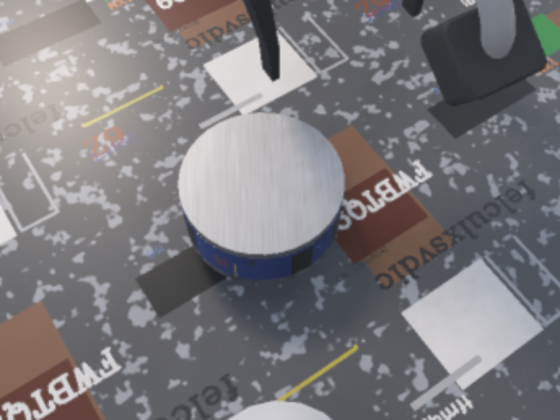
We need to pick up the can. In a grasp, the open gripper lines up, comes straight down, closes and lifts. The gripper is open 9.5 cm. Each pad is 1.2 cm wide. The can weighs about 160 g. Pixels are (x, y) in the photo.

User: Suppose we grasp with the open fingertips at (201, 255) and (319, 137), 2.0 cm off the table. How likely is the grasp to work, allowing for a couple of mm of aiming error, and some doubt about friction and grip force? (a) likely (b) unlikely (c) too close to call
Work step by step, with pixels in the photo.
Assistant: Way in: clear.
The fingers overlap it by 1.5 cm from their tips.
Width at the pads: 8.4 cm
Once gripped, the pads press on it head-on.
Weight: about 160 g
Center of mass: (262, 196), 0.1 cm horizontally from the middle of where it's gripped
The pads can hold that.
Answer: a
